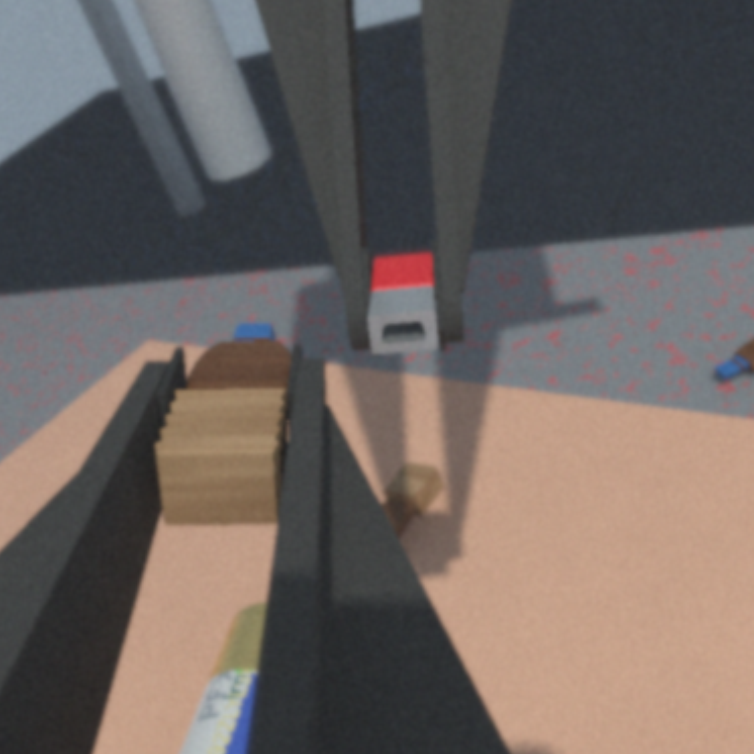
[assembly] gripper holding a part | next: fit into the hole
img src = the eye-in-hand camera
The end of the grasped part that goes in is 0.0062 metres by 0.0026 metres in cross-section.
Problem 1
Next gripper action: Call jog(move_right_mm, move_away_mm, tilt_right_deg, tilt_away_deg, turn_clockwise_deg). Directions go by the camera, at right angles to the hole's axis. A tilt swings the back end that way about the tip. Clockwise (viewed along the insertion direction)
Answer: jog(21.6, -4.2, -3, 3, -6)
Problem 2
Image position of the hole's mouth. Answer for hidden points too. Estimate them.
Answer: (403, 332)
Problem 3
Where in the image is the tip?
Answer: (255, 331)
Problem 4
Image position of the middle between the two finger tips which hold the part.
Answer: (241, 390)
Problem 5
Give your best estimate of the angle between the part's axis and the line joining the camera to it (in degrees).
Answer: 21
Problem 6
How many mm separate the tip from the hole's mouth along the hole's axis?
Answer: 0.6 mm
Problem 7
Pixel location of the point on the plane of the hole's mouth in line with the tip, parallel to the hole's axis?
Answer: (255, 329)
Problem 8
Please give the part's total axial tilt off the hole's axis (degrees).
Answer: 5
